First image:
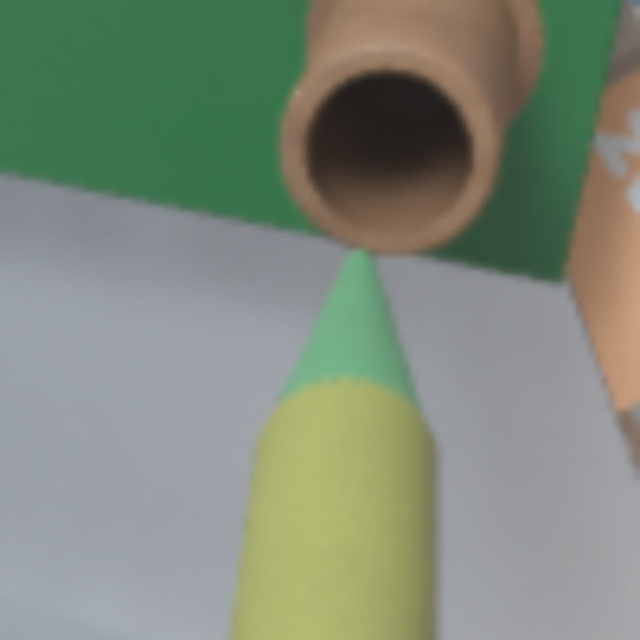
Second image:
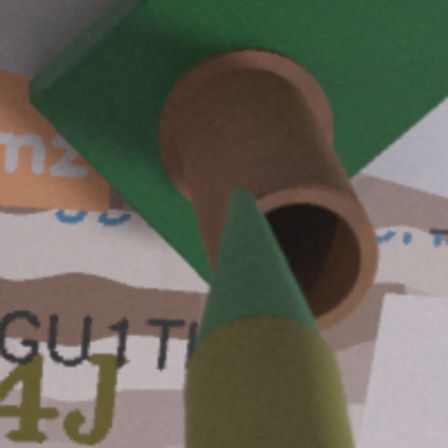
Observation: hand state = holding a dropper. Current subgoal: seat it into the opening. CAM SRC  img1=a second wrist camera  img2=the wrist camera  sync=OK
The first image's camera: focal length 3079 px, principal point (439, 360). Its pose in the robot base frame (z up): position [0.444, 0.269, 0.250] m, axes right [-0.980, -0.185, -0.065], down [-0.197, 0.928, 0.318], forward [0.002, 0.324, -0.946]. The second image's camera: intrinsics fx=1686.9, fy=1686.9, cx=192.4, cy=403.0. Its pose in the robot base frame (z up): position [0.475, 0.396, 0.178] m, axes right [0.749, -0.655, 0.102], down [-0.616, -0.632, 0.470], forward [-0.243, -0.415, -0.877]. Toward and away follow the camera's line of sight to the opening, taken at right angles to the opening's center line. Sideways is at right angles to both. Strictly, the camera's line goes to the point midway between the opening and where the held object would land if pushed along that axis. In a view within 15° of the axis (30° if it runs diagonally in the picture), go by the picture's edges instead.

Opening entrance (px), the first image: (388, 152)
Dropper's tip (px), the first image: (360, 264)
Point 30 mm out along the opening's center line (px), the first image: (351, 268)
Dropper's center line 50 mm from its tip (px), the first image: (340, 550)
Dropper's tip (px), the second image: (242, 198)
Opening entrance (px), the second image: (296, 263)
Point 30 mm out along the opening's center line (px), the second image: (354, 410)
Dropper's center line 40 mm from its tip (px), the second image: (264, 403)
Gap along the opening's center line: 0.2 mm
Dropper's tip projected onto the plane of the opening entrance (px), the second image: (242, 197)
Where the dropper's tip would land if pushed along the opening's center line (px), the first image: (360, 263)

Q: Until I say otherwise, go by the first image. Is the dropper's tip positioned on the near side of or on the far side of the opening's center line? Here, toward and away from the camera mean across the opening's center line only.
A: Far side

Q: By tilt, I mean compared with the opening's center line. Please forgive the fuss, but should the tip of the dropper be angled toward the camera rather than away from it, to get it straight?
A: No

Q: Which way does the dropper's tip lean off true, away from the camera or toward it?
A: Toward
